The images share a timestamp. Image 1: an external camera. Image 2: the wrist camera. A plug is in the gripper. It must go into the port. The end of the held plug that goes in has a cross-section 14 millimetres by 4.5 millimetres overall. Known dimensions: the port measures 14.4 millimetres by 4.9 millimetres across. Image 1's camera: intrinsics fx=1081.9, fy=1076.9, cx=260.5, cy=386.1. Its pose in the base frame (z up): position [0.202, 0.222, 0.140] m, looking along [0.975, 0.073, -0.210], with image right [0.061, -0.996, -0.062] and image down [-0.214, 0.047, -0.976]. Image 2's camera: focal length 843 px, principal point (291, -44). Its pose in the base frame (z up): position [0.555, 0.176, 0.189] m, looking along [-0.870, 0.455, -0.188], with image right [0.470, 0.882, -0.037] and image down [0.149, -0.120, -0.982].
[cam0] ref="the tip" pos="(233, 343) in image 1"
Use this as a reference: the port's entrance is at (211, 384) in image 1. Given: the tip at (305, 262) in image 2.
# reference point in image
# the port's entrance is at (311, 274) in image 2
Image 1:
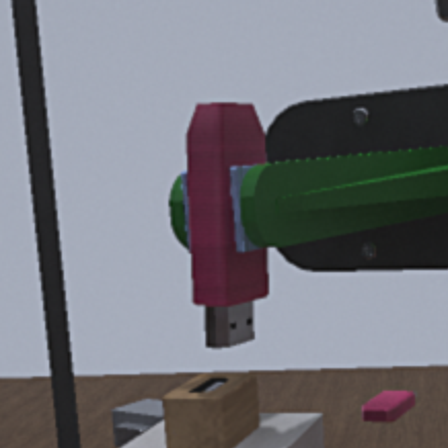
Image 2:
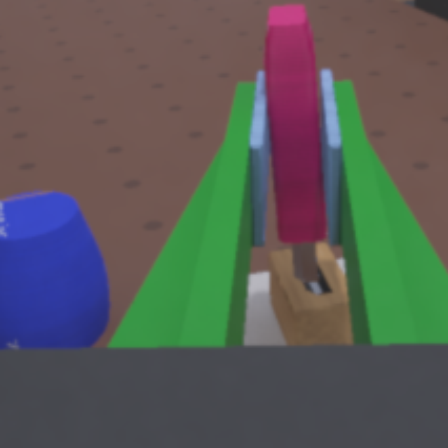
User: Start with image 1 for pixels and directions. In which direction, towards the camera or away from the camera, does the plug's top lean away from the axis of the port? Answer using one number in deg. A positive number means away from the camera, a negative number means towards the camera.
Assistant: -1

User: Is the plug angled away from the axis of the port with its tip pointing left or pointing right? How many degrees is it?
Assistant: Left, 2 degrees

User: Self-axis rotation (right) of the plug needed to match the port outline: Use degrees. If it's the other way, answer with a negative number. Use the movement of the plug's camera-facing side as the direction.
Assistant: 14

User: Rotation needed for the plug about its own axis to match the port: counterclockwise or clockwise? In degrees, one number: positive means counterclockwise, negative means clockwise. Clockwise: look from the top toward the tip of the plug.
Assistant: 14

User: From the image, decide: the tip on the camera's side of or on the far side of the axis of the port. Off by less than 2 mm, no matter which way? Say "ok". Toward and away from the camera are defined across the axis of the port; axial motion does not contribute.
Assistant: Far side

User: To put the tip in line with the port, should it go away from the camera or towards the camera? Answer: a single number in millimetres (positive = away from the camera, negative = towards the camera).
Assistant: -6
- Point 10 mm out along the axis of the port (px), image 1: (207, 337)
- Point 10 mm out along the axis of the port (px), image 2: (309, 229)
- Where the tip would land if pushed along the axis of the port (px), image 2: (306, 297)
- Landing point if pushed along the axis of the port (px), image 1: (235, 377)
